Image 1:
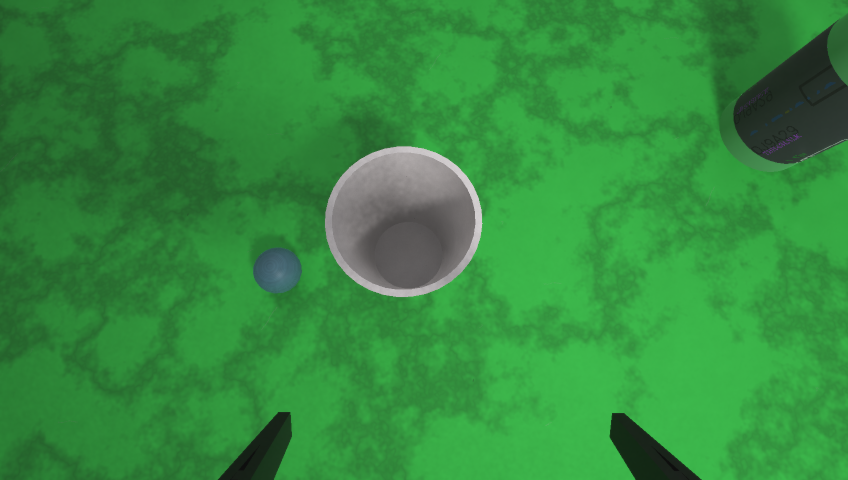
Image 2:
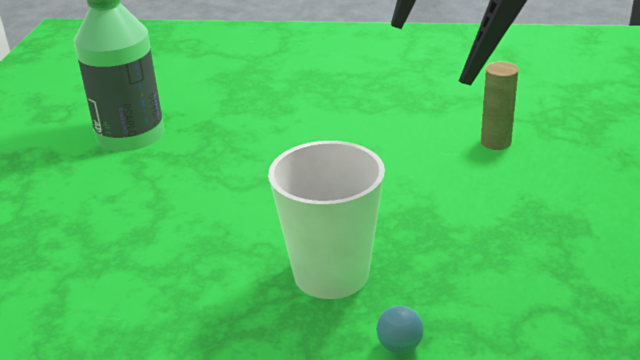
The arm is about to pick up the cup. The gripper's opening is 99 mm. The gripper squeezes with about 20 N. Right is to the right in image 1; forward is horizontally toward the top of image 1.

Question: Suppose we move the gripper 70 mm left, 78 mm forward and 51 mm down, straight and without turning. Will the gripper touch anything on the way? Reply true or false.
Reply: false

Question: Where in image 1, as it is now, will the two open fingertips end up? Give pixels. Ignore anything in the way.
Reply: (188, 226) and (397, 228)
